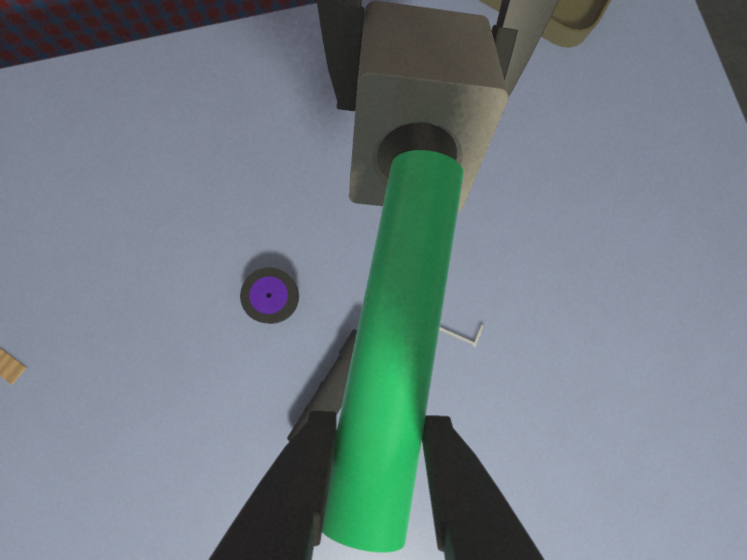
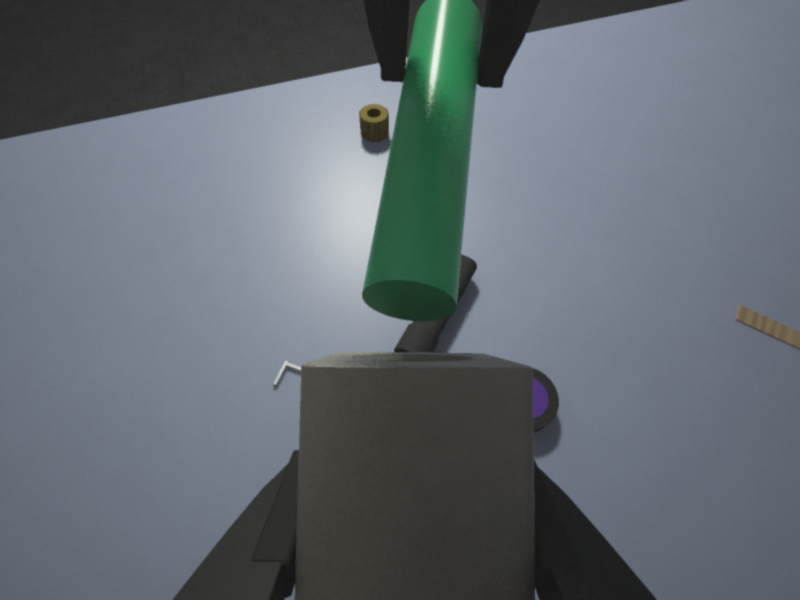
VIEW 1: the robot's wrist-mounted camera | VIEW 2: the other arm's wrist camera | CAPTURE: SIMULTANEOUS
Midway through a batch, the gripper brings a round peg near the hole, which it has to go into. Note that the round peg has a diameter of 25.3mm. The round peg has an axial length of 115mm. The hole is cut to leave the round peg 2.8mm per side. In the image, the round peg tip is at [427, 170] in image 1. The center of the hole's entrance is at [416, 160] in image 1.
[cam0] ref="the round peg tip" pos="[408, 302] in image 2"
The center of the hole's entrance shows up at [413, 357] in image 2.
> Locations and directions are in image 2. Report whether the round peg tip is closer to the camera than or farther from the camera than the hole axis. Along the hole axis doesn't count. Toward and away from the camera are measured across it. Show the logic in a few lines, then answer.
Image 2: leading end at [408, 302], hole at [413, 357]
Image 1: leading end at [427, 170], hole at [416, 160]
Let g be the gap along the axis, d the offset away from image 2's camera, and s the offset to the right in image 2
s ≈ -1.4 mm
In image 2 it looks 14.3 mm out along the axis: 1.0 g + 0.06 d = 14.3
In image 1 it looks 3.7 mm out along the axis: 0.64 g + 0.74 d - 0.19 s = 3.7
Solving: g = 14.8 mm, d = -8.1 mm
Final answer: Closer
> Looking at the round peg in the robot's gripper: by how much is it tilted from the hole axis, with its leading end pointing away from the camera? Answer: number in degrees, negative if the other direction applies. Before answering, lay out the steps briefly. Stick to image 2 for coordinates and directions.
If it were straight, the round peg would be seen about 94° from end-on
It's seen about 114° from end-on
Its back end leans 114 - 94 = 20° farther from the camera, so its leading end points closer to the camera
Final answer: -20
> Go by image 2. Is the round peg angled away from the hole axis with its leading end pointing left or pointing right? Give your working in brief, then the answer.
Leading end at [408, 302]
50 mm back along its center line: [429, 158]
If it were straight, that would be at [410, 120]
The difference has a component of 19.8 px right
At about 3.41 px/mm, that's 19.8 / 3.41 = 5.8 mm
Its back end leans asin(5.8 / 50) = 7° that way, so its leading end points left
Final answer: Left
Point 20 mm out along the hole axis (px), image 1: [418, 198]
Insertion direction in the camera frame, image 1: [0.03, -0.83, 0.55]
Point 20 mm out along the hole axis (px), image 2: [414, 286]
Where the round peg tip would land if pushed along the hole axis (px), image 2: [408, 358]
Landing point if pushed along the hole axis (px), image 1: [425, 143]
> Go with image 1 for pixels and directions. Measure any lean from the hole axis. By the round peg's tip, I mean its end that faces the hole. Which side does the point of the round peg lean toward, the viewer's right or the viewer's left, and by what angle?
The viewer's right, 12°
